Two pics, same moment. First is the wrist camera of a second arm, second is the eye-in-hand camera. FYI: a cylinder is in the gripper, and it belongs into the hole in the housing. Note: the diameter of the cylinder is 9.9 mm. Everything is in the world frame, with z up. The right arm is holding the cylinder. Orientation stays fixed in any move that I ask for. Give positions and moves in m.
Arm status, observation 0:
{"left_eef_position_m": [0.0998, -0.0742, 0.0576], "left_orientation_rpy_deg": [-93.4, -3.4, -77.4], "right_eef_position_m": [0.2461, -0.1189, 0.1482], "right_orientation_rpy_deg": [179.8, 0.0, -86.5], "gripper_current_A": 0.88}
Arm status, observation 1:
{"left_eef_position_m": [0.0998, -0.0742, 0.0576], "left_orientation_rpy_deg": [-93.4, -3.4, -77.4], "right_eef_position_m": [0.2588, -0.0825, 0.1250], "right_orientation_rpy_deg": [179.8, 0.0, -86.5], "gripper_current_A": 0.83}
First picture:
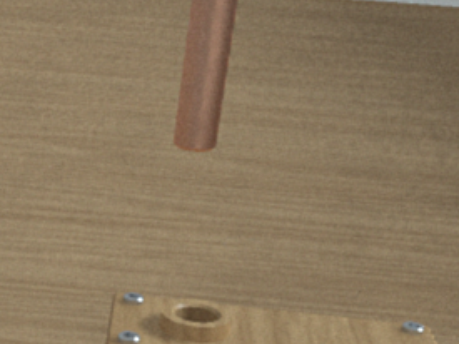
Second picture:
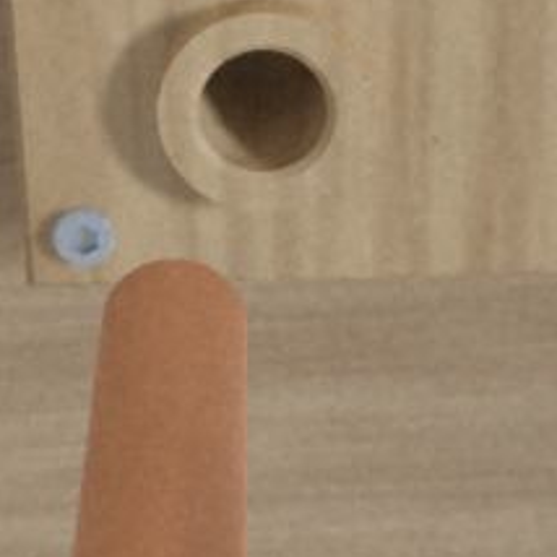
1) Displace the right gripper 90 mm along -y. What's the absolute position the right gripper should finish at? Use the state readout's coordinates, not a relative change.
[0.2588, -0.1725, 0.1250]
